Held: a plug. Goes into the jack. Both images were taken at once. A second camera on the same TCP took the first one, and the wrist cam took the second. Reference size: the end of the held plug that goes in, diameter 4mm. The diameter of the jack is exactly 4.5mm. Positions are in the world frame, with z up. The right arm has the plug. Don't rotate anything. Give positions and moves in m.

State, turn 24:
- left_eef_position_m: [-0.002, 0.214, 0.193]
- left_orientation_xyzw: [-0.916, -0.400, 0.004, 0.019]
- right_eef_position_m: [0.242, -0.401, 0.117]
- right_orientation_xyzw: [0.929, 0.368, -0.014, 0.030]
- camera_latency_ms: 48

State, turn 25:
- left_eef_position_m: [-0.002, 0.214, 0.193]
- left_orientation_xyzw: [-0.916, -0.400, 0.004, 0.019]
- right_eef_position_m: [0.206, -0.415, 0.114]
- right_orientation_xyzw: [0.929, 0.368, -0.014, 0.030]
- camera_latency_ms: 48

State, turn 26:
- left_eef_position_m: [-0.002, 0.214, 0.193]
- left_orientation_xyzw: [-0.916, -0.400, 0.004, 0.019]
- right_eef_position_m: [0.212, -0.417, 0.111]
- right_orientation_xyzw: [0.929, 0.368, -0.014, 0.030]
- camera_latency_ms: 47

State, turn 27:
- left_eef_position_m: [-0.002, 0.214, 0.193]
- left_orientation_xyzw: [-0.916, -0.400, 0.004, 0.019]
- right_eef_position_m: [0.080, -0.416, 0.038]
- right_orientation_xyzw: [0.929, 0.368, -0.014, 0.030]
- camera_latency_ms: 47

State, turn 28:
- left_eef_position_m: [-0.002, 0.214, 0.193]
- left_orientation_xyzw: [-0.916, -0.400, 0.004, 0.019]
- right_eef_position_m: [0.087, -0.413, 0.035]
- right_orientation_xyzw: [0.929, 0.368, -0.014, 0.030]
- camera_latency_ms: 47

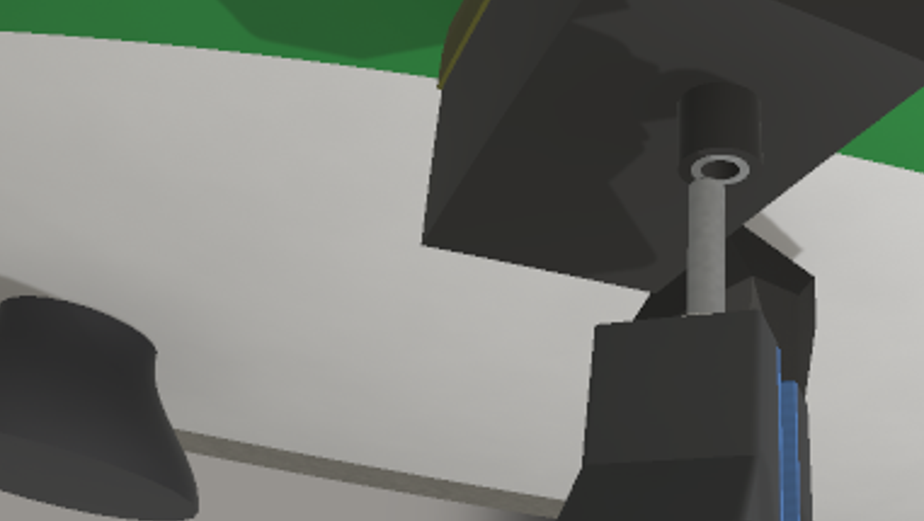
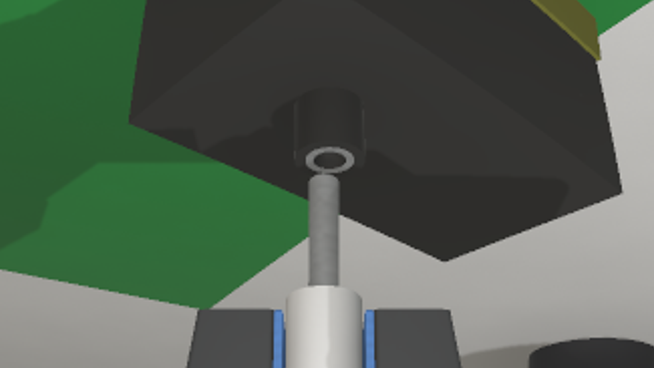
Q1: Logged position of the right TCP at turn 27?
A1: [0.080, -0.416, 0.038]
